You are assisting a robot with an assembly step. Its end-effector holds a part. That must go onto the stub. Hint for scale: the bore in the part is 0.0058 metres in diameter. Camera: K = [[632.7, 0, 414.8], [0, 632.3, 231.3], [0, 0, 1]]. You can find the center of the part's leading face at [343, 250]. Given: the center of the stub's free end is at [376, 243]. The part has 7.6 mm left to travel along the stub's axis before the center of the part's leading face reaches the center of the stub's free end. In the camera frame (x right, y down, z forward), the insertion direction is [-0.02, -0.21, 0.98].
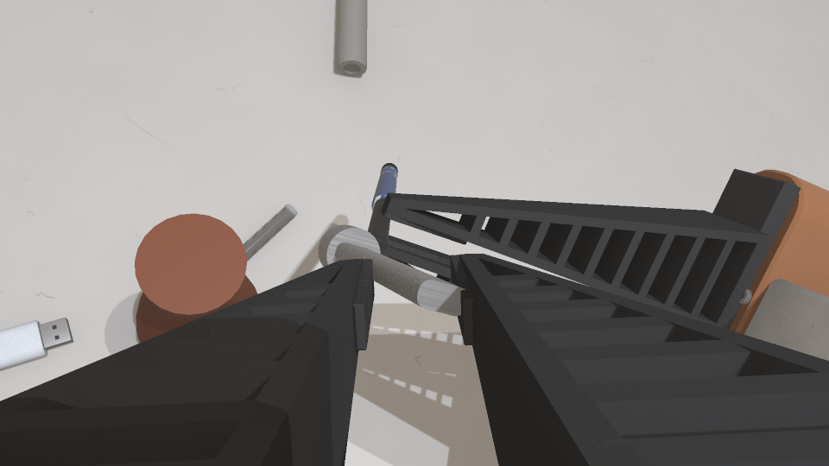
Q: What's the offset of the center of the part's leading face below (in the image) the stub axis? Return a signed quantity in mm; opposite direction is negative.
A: -0.2
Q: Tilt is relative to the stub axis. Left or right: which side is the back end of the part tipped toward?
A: Right
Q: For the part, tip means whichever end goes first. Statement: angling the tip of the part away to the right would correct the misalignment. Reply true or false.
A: true
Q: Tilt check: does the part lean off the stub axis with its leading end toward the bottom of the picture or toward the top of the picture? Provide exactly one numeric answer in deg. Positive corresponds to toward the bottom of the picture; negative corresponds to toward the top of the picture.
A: 7
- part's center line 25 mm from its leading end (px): [374, 265]
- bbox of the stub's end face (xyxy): [364, 232, 387, 254]
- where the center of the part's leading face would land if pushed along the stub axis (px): [346, 242]
